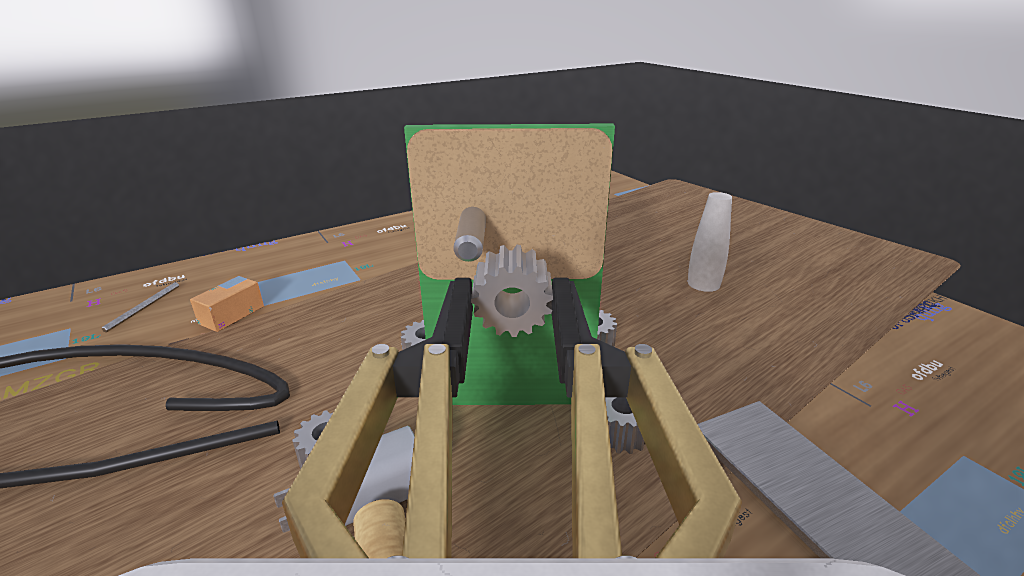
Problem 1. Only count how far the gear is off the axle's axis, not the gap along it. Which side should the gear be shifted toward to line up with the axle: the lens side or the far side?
the lens side
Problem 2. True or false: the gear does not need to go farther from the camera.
True
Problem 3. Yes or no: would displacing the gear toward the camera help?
Yes
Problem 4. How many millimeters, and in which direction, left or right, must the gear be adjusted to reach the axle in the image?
16.8 mm, left
